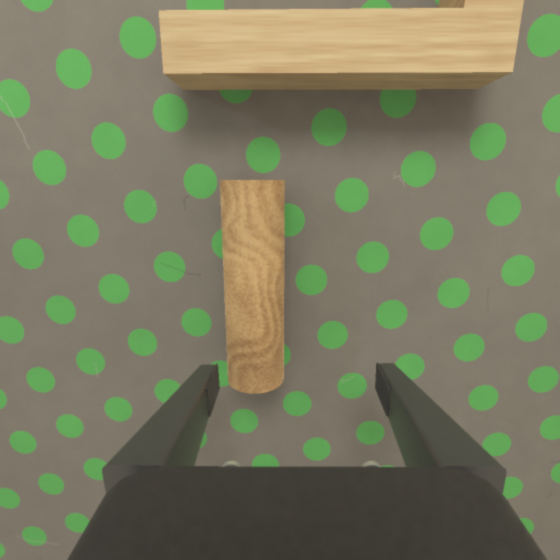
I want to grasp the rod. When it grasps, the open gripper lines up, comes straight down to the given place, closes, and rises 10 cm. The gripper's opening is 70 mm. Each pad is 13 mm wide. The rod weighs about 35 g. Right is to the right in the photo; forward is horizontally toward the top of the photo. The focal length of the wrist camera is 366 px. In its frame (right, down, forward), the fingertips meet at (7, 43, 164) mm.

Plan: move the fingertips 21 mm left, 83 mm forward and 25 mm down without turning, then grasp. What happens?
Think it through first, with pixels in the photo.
Open fingertips: (175, 184) and (329, 181)
Their height above the table: 7 mm
Way in: clear.
The fingers overlap it by 21 mm from their tips.
Width at the pads: 27 mm
Once gripped, the pads press on it head-on.
Weight: about 35 g
Center of mass: (254, 286), 46 mm horizontally from the middle of where it's gripped
The pads can hold that.
Answer: It's held firmly, and lifts cleanly.
